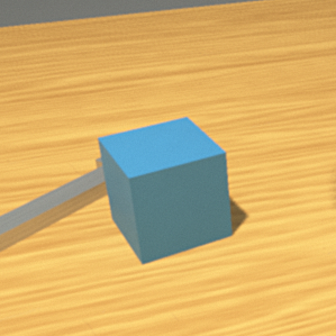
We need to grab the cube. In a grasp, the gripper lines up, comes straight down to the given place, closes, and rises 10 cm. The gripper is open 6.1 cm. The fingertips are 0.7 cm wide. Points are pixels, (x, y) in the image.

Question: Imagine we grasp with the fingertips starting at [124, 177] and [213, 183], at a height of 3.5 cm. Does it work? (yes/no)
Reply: no
